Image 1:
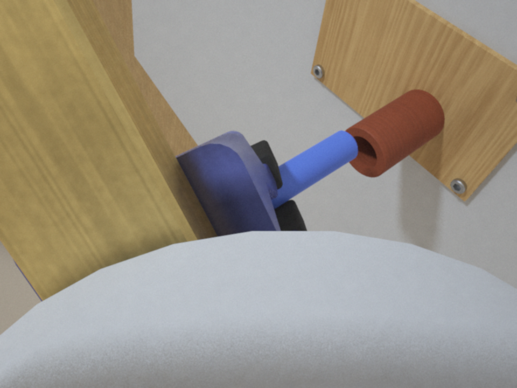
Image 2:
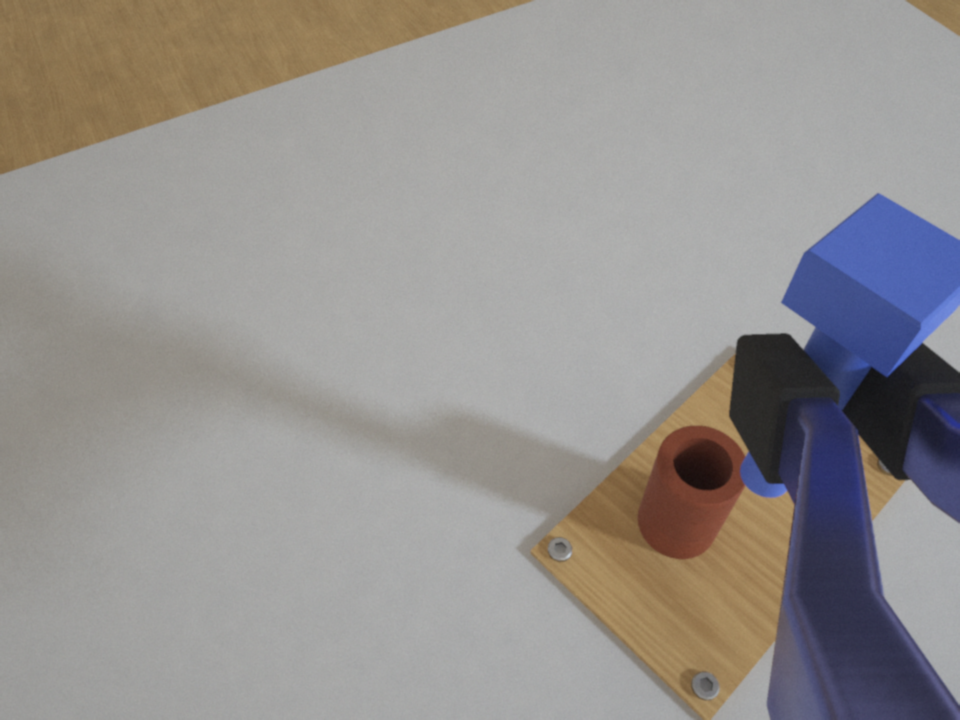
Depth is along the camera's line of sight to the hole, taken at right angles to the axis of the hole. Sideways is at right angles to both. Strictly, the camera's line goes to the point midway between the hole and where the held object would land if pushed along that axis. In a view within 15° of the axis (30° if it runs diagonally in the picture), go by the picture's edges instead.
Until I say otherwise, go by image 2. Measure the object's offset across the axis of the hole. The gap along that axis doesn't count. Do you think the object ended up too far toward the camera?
Yes
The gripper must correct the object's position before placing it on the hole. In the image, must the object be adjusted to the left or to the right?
To the left
